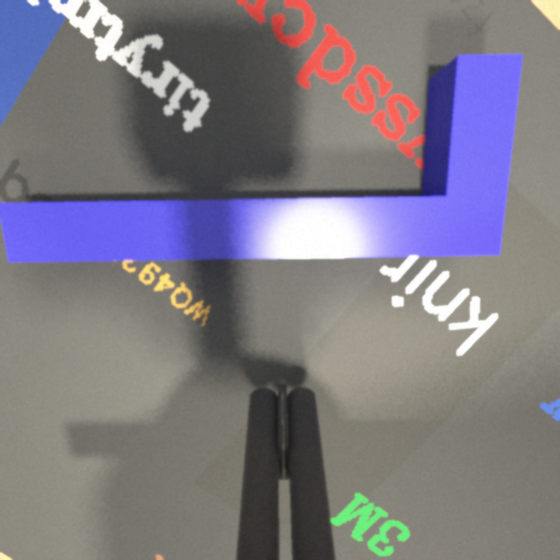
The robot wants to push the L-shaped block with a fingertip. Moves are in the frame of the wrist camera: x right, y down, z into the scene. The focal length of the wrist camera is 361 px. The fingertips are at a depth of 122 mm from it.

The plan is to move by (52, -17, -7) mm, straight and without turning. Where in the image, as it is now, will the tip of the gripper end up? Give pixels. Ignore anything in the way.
(443, 353)

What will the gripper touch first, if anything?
Nothing

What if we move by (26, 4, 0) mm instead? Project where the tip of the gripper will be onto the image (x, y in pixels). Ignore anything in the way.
(358, 412)
